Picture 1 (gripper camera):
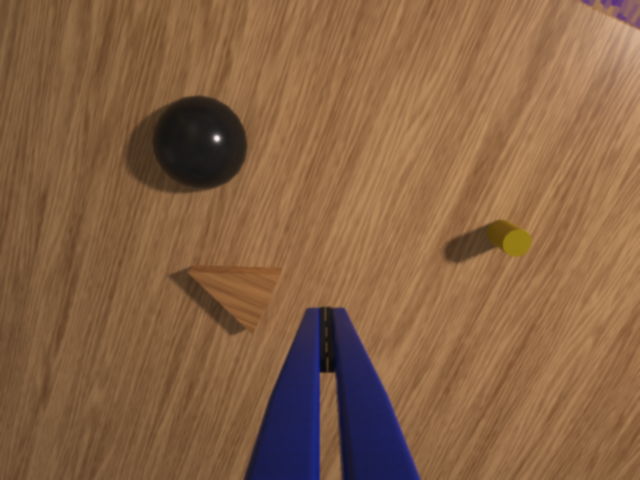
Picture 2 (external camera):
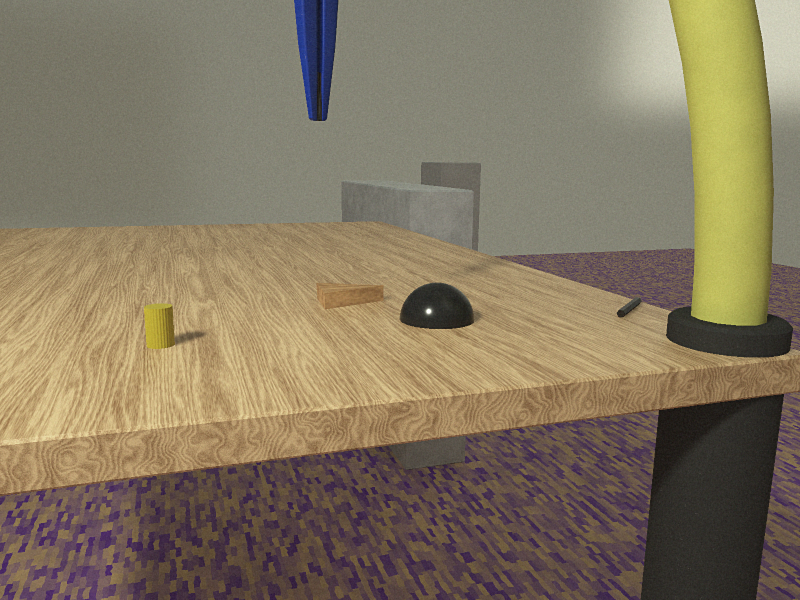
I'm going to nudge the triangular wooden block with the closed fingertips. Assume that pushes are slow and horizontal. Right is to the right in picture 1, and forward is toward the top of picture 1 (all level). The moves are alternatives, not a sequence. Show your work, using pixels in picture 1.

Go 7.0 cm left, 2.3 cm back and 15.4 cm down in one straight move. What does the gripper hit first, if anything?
Path of the gripper's tip: (325, 312) to (227, 252)
Height above the table: 17.1 cm to 1.7 cm
Nothing is in the way.
Answer: Nothing

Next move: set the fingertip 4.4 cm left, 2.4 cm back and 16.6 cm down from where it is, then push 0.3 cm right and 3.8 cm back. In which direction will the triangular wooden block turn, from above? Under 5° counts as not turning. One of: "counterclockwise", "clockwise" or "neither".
Center of mass: (242, 290)
Path: (264, 248) to (270, 294)
Looking along the push, its line passes 2.1 cm left of the center of mass.
Pushing on the left turns it clockwise.
Answer: clockwise

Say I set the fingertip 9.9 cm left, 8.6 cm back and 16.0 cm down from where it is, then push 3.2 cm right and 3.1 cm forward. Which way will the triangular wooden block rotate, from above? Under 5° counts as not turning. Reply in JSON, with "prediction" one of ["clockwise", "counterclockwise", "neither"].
Center of mass: (242, 290)
Path: (196, 326) to (234, 289)
Looking along the push, its line passes 0.5 cm left of the center of mass.
Pushing on the left turns it clockwise.
Answer: {"prediction": "clockwise"}

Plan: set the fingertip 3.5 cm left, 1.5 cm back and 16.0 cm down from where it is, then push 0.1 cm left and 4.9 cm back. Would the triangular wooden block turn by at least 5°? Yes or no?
Center of mass: (242, 290)
Path: (275, 239) to (275, 301)
Looking along the push, its line passes 2.6 cm left of the center of mass.
Pushing on the left turns it clockwise.
Answer: Yes

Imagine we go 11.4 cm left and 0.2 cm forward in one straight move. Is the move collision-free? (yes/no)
Path of the gripper's tip: (325, 312) to (28, 307)
Height above the table: 17.1 cm to 17.1 cm
Nothing is in the way.
Answer: yes

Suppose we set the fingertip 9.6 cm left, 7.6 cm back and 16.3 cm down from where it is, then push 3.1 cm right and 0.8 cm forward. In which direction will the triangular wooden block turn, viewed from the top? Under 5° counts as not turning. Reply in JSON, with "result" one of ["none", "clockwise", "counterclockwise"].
Center of mass: (242, 290)
Path: (200, 313) to (239, 304)
Looking along the push, its line passes 1.1 cm right of the center of mass.
Pushing on the right turns it counterclockwise.
Answer: {"result": "counterclockwise"}

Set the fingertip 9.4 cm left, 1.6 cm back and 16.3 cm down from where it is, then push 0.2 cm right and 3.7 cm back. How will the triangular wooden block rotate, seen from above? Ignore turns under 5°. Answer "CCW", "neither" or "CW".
Center of mass: (242, 290)
Path: (197, 240) to (203, 285)
Looking along the push, its line passes 2.9 cm right of the center of mass.
Pushing on the right turns it counterclockwise.
Answer: CCW

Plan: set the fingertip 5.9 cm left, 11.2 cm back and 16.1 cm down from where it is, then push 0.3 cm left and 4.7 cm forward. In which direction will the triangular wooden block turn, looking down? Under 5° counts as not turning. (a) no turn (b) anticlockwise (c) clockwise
Center of mass: (242, 290)
Path: (249, 354) to (242, 300)
Looking along the push, its line passes 0.1 cm left of the center of mass.
The fingertip meets that side 52° from head-on, so it slides along it, and the force ends up right of the center of mass.
That turns it counterclockwise.
Answer: b
